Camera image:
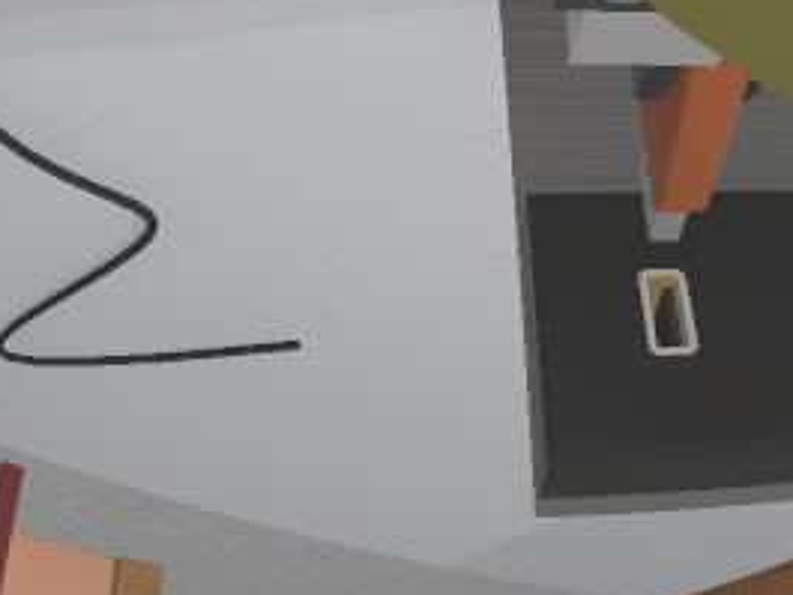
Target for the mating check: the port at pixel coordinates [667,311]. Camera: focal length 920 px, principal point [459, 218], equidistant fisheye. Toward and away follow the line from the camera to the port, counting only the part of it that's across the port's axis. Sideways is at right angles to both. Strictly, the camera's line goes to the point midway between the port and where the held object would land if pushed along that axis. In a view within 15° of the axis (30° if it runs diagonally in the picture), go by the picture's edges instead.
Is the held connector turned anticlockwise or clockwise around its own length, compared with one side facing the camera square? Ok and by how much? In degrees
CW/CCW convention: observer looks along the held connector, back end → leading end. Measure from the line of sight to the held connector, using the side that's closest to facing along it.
19° anticlockwise
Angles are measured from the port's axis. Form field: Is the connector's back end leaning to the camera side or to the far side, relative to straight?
The back end leans 6° to the camera side.
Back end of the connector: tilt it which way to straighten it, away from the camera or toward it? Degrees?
Away from the camera, 6°
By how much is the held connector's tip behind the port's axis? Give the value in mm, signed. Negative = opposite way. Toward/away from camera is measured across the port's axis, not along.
13
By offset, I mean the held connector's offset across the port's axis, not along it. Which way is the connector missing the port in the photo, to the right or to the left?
It's missing it to the left.
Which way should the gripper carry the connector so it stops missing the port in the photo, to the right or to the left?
It should carry it to the right.
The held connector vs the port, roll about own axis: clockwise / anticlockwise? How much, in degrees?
1° clockwise
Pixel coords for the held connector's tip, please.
[659, 206]
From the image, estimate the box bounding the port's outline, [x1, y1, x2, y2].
[645, 275, 690, 348]
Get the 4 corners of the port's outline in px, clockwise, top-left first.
[645, 276], [677, 275], [690, 346], [657, 348]
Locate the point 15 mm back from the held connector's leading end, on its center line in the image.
[675, 144]
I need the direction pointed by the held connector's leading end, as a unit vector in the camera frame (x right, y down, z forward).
[0.03, 0.55, 0.84]
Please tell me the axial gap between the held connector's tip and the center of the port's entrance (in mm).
7
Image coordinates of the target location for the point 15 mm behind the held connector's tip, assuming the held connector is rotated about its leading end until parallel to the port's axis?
[676, 136]
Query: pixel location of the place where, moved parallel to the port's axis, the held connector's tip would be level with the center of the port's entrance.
[651, 234]
